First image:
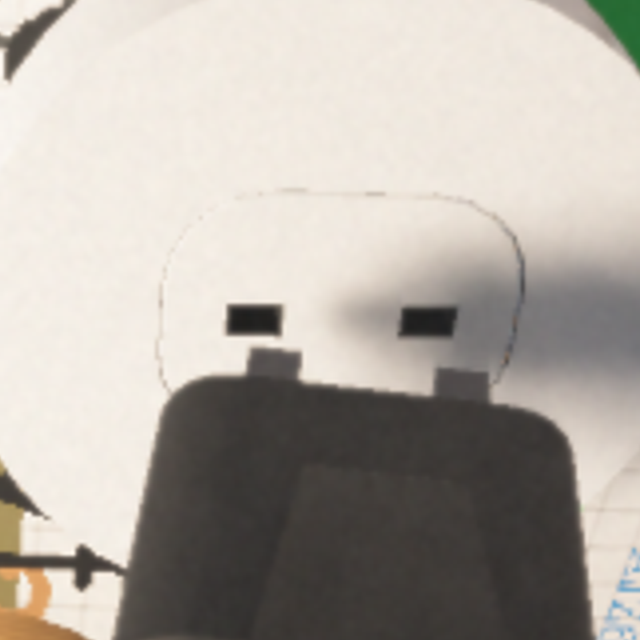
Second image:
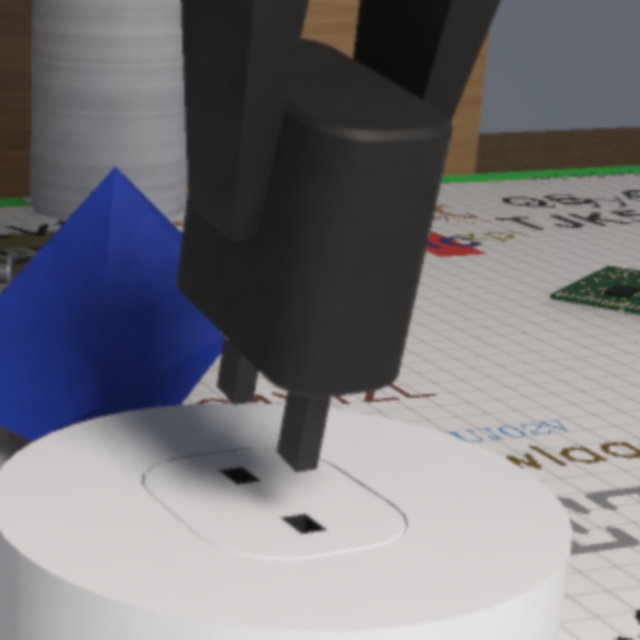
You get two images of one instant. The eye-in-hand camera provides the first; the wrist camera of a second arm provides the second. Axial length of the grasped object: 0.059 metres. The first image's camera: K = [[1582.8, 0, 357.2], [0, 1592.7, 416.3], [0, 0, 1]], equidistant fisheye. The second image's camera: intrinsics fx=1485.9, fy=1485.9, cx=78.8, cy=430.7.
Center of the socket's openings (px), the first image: [342, 321]
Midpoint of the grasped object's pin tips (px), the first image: [367, 370]
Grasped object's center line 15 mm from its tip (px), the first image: [364, 448]
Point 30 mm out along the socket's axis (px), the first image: [383, 475]
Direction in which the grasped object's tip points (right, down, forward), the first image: [0.03, -0.60, 0.80]
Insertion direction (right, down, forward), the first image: [-0.16, -0.61, 0.78]
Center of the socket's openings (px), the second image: [270, 498]
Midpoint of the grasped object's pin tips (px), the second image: [264, 428]
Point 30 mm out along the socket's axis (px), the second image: [281, 326]
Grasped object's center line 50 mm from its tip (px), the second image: [314, 138]
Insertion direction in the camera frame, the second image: [-0.01, 0.94, 0.35]
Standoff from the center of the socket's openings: 12 mm
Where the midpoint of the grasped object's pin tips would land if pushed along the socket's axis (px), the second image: [260, 497]
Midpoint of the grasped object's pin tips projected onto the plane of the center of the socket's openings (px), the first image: [351, 311]
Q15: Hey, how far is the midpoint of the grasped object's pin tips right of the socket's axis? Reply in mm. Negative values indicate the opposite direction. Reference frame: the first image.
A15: 1
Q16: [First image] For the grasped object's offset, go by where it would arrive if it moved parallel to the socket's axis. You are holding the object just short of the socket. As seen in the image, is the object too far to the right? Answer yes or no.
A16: Yes
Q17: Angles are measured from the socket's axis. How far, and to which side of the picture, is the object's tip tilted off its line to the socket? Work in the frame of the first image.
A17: 10° to the right
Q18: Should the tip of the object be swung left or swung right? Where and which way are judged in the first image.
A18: It should be swung left.
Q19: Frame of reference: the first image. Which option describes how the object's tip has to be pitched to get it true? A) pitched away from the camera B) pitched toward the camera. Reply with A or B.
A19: B
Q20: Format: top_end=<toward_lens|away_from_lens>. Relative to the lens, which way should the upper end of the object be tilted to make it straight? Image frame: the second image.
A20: top_end=away_from_lens
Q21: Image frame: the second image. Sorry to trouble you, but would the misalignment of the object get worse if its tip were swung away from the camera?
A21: Yes
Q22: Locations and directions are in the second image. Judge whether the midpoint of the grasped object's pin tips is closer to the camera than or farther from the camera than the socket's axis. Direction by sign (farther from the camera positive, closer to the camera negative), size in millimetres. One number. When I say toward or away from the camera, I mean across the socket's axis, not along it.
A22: 0
